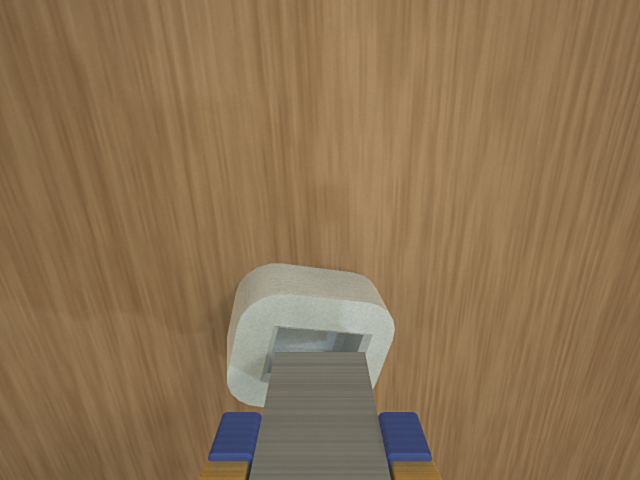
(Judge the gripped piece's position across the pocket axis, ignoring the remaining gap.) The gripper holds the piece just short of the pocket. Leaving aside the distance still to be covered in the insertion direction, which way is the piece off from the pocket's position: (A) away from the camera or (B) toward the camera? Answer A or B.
A

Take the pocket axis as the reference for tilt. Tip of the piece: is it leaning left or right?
Right.

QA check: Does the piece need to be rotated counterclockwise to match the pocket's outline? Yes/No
No

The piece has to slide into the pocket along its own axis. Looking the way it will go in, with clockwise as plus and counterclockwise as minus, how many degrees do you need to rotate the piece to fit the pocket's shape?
+13°

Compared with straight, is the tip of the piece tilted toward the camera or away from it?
The tip is tilted 16° away from the camera.
